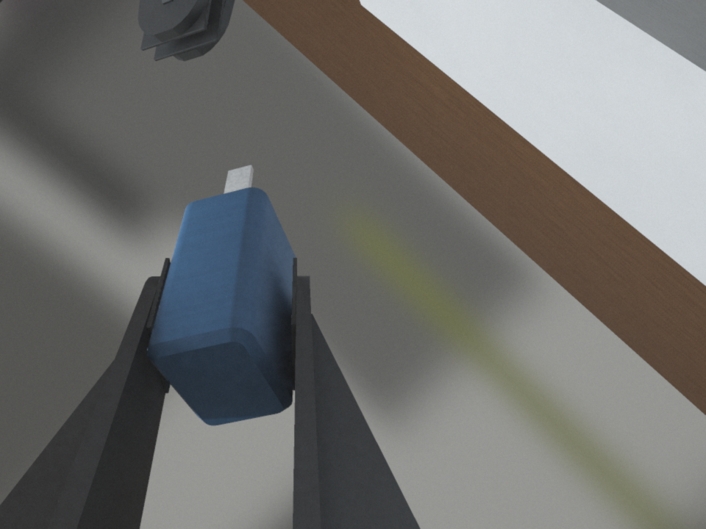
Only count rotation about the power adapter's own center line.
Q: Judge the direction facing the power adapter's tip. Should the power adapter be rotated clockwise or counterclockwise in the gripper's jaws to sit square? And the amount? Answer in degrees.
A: Counterclockwise, 18.1 degrees
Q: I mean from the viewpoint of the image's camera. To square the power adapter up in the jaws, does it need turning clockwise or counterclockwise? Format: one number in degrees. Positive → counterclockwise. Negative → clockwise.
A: -18.1
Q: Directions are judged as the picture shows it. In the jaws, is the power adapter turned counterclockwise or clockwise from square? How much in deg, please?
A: Counterclockwise, 18.1 degrees
